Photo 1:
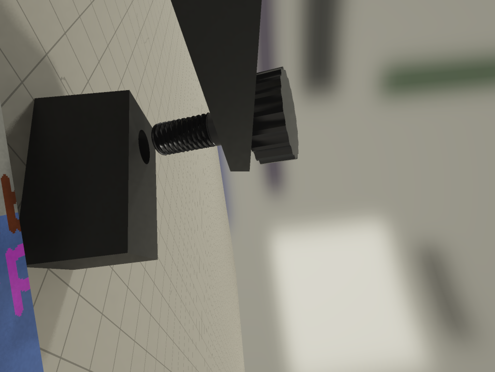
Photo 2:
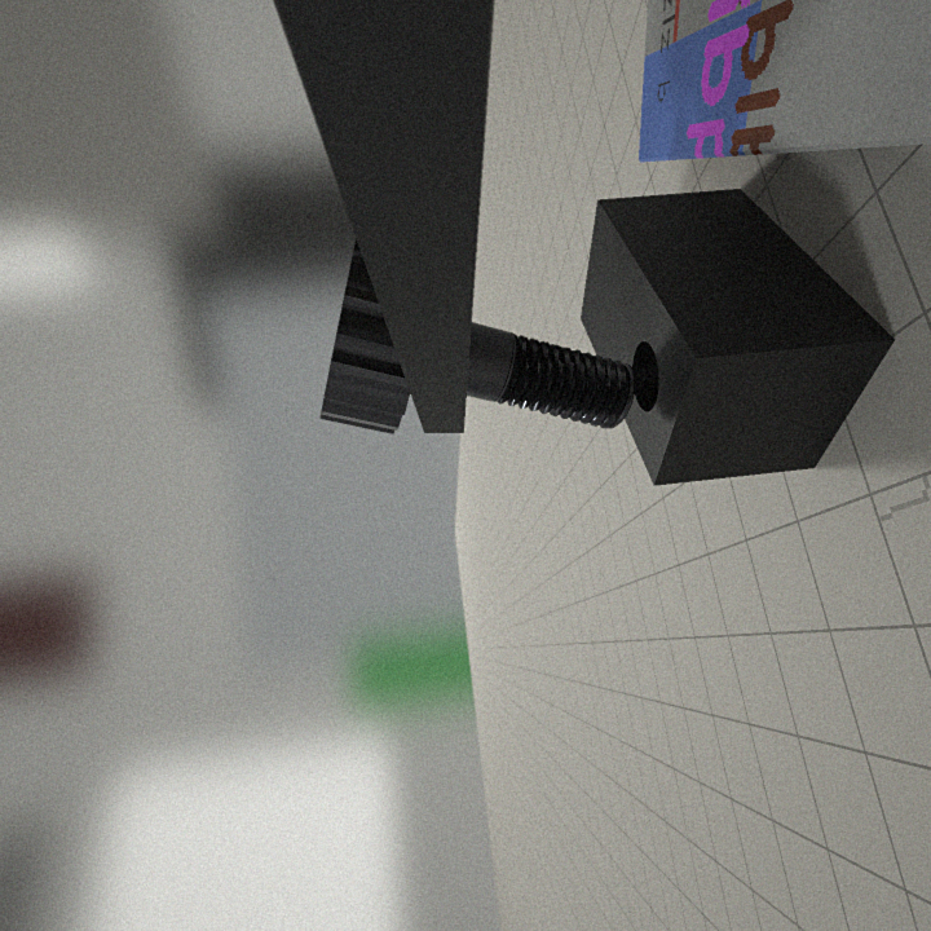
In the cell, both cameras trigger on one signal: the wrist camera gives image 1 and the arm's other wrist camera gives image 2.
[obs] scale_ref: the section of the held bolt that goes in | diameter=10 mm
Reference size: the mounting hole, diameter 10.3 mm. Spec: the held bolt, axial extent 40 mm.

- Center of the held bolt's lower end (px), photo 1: (160, 139)
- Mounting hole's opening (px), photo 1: (144, 147)
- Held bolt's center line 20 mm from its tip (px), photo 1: (220, 128)
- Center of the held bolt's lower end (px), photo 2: (618, 396)
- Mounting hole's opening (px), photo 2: (644, 376)
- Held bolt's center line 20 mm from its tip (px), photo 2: (487, 364)
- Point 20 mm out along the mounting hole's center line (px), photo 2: (509, 390)
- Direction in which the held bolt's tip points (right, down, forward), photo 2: [0.95, 0.19, 0.24]
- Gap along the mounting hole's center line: 4.6 mm
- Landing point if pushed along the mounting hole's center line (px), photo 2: (649, 393)
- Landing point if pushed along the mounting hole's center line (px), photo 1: (145, 141)
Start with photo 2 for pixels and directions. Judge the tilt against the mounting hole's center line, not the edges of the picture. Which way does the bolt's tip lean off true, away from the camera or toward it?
Away
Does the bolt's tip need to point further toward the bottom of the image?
No
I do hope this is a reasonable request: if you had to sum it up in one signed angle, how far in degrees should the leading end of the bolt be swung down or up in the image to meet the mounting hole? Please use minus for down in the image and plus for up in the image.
+18°
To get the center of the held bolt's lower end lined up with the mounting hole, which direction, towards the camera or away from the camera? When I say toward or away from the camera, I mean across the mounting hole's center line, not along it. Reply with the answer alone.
Away
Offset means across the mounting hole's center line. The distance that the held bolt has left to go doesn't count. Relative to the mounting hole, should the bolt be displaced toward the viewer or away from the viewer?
Away from the viewer
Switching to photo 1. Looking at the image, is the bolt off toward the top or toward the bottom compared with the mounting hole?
It's off toward the top of the image.
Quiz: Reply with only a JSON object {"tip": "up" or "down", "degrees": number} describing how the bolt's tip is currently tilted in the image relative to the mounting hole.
{"tip": "down", "degrees": 4}
